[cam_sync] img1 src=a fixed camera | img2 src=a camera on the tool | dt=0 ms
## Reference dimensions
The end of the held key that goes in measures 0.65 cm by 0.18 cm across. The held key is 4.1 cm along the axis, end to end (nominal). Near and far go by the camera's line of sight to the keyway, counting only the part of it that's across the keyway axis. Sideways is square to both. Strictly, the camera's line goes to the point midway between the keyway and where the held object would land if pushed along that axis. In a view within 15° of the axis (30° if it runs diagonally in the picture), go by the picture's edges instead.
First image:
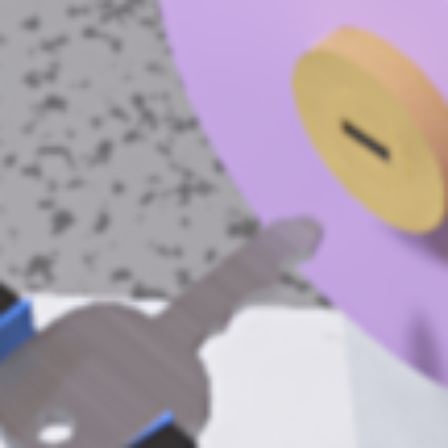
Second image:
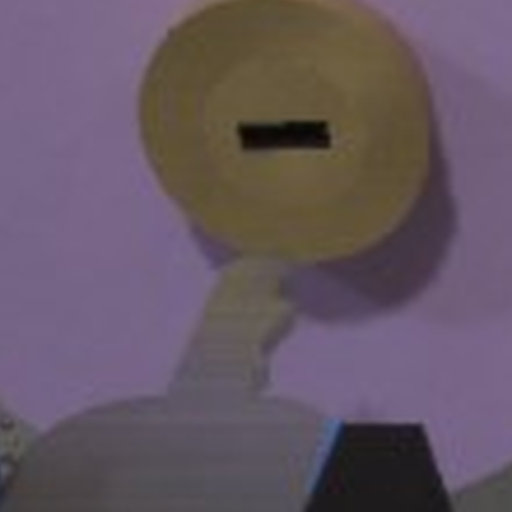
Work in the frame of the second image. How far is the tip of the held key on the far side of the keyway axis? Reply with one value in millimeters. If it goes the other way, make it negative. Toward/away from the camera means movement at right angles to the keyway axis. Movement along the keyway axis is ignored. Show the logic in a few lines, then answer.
The second image: tip at (275, 259), keyway at (284, 135)
The first image: tip at (317, 225), keyway at (366, 141)
Let g be the gap along the axis, d the offset away from the second image's camera, and s the offset to the right in the second image
s ≈ 3.0 mm
In the second image it looks 8.8 mm out along the axis: 0.46 g + 0.89 d - 0.02 s = 8.8
In the first image it looks 9.5 mm out along the axis: 0.89 g + 0.45 d - 0.05 s = 9.5
Solving: g = 7.9 mm, d = 5.9 mm
Final answer: +5.9
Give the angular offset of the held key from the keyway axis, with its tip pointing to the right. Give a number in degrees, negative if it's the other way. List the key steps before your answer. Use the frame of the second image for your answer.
Tip at (275, 259)
30 mm back along its center line: (177, 498)
If it were straight, that would be at (180, 499)
The difference has a component of 2.9 px to the left
At about 17.04 px/mm, that's 2.9 / 17.04 = 0.2 mm
Its tail end leans asin(0.2 / 30) = 0° that way
Final answer: 0
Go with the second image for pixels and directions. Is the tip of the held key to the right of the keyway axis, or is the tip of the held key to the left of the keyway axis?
right
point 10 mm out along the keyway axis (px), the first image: (299, 195)
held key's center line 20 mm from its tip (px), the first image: (178, 336)
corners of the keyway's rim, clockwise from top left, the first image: (342, 116), (390, 149), (391, 165), (343, 132)
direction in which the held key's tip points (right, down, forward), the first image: [0.73, -0.48, 0.49]
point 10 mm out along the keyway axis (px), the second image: (258, 193)
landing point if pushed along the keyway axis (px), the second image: (294, 213)
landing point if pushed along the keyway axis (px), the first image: (368, 183)
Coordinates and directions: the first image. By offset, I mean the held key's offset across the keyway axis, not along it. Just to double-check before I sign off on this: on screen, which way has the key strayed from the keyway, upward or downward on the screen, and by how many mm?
Downward, 3.6 mm
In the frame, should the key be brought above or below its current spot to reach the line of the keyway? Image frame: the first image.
Above
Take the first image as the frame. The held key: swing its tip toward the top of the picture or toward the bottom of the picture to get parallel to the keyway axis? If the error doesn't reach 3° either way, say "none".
none
